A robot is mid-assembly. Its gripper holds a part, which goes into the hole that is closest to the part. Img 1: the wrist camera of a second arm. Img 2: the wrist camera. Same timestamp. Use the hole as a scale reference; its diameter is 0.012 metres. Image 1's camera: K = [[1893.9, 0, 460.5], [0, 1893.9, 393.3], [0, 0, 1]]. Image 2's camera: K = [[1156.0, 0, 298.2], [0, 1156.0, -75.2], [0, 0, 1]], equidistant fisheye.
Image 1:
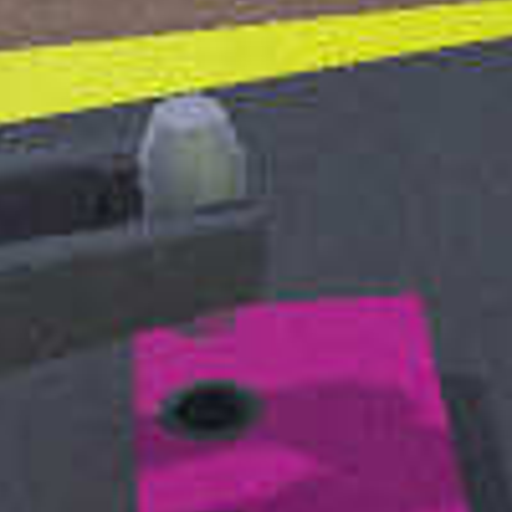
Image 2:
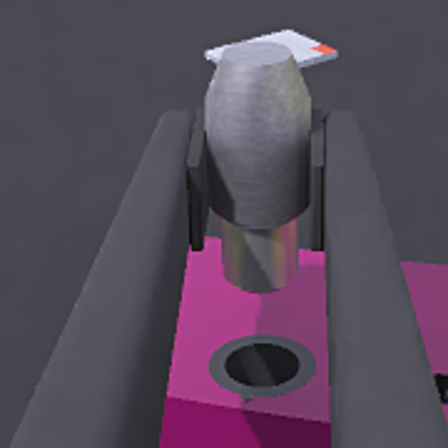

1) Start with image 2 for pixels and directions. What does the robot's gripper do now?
It's lined up and straight, so slide it straight in.
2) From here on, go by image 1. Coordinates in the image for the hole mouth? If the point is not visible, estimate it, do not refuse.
[211, 409]
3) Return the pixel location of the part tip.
[205, 326]
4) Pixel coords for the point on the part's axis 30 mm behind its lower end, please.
[191, 156]
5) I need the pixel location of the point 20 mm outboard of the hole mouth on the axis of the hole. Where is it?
[202, 305]
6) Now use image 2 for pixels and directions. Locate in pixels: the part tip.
[260, 280]
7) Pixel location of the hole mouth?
[262, 365]
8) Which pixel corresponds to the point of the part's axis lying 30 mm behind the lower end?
[257, 101]
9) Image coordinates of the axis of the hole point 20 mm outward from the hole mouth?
[260, 259]
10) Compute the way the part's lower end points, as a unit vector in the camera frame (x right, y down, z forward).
[0.00, 0.97, 0.25]
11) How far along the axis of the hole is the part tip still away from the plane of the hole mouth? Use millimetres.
16.1 mm
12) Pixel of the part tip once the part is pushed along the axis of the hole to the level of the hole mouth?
[262, 364]
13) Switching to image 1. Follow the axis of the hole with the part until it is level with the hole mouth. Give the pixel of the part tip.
[212, 409]
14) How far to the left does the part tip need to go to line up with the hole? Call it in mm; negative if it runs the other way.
0.2
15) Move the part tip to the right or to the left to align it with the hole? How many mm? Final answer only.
left, 0.2 mm
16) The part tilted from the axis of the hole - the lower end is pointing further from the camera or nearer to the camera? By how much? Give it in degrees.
0°
